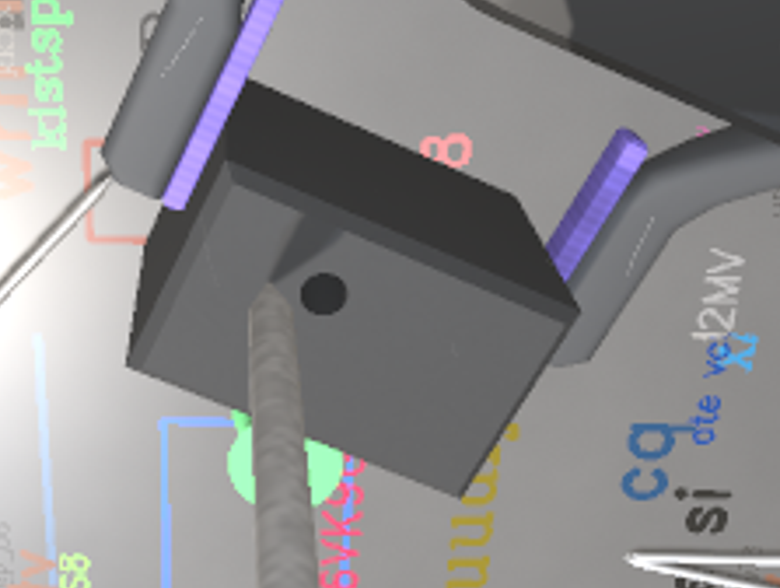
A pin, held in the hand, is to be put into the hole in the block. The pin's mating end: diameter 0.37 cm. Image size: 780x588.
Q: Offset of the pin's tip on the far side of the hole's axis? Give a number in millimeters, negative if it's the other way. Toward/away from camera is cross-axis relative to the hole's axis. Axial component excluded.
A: -2
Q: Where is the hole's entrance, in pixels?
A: (323, 294)
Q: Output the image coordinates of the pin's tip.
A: (268, 285)
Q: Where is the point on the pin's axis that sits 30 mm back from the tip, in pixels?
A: (281, 491)
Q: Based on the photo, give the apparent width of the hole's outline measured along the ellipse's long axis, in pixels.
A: 48 px
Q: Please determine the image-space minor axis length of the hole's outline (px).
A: 42 px
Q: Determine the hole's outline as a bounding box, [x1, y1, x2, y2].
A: [300, 273, 347, 315]
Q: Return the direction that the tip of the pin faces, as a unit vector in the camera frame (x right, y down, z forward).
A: [0.02, -0.38, 0.92]
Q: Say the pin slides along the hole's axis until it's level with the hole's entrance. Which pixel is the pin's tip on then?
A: (268, 284)
